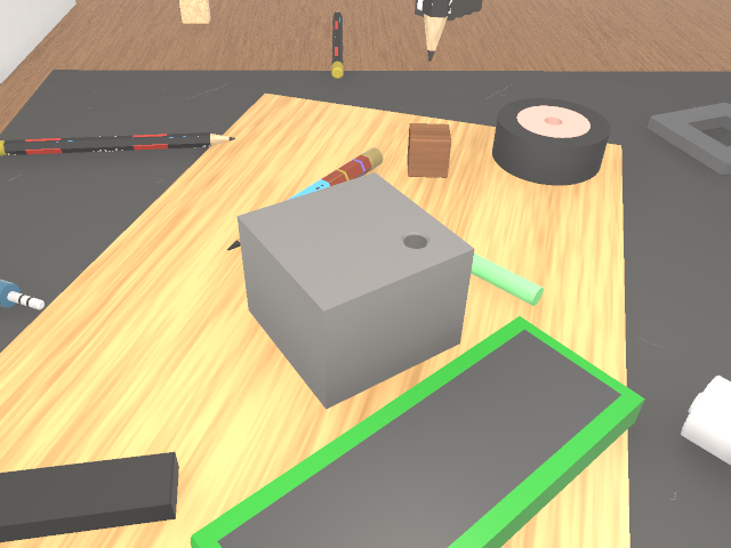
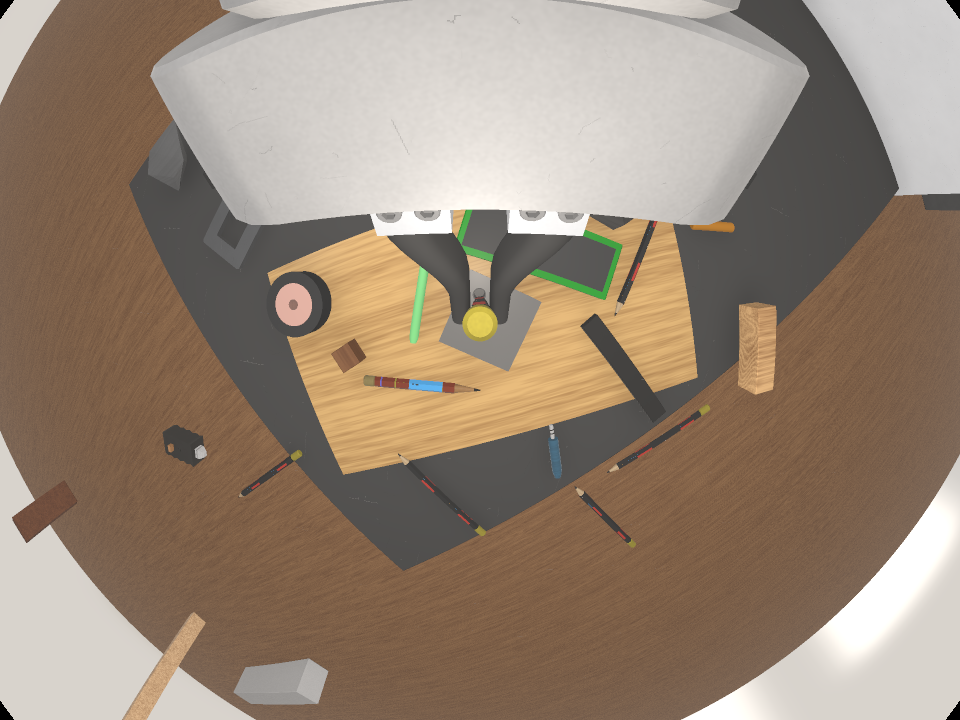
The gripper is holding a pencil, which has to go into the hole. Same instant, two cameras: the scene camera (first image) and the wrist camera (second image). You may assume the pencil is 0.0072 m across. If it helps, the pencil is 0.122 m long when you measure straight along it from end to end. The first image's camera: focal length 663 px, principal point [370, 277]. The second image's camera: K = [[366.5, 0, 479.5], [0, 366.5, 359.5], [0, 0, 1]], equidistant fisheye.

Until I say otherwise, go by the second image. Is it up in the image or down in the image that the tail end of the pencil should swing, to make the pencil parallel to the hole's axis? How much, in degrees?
down, 2.6 degrees

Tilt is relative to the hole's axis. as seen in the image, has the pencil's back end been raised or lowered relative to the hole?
it's been raised.

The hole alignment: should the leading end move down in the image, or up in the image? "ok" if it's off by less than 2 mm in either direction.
ok
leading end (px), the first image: [429, 60]
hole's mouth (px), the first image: [415, 240]
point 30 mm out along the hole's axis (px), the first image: [422, 154]
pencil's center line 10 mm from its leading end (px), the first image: [434, 21]
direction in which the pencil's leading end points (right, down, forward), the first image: [-0.07, 0.77, 0.64]
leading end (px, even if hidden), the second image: [480, 301]
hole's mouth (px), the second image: [479, 294]
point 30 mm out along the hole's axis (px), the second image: [479, 297]
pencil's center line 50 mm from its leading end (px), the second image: [480, 306]
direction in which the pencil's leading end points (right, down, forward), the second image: [0.00, -0.20, 0.98]
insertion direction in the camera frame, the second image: [-0.01, -0.24, 0.97]
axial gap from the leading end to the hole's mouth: 56.9 mm
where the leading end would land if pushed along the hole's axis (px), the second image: [479, 294]
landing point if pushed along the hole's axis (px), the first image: [415, 239]

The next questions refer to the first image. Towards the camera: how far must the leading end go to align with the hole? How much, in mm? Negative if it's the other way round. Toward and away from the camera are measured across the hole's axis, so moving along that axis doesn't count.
0.1
